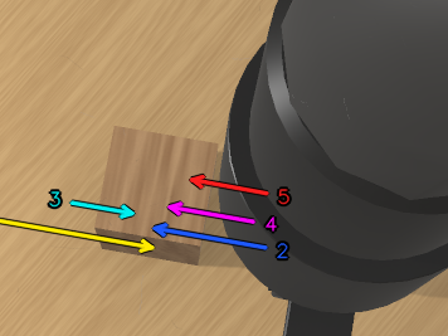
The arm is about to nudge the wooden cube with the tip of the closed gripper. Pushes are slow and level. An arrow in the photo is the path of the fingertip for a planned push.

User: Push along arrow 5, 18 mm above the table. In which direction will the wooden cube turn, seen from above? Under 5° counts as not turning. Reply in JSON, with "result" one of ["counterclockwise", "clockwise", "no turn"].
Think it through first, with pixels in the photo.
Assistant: The push goes from (266, 193) to (192, 179).
In the photo, it goes mostly left.
The center of mass is at (157, 198).
The push's line passes above the center of mass.
Pushing left, above the center of mass, turns it counterclockwise.
Answer: {"result": "counterclockwise"}
